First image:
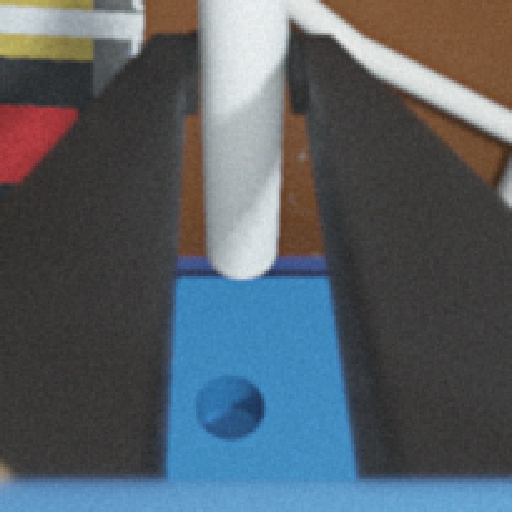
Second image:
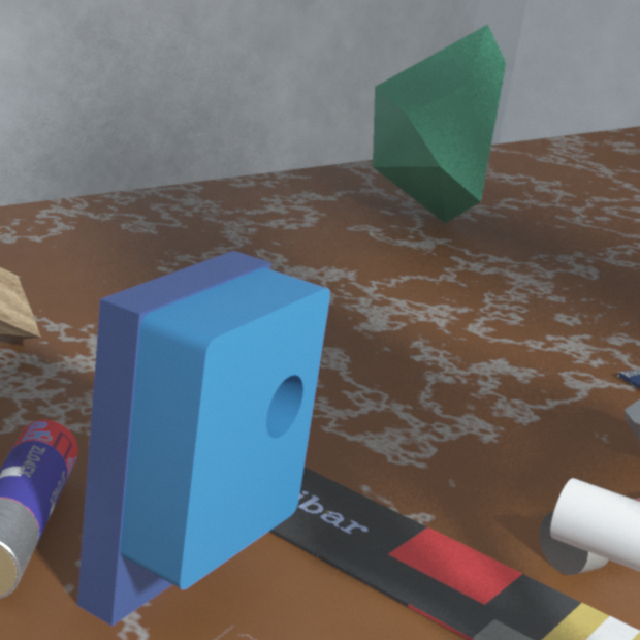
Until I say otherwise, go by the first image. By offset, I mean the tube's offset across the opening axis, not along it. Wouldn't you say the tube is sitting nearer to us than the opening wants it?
Yes

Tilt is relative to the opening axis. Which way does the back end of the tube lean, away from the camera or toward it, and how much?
Toward the camera, 2 degrees.

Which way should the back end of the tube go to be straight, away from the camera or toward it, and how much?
Away from the camera, 2 degrees.

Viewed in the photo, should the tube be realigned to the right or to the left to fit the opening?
Left

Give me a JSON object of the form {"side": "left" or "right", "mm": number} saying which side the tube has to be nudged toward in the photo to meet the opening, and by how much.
{"side": "left", "mm": 2}
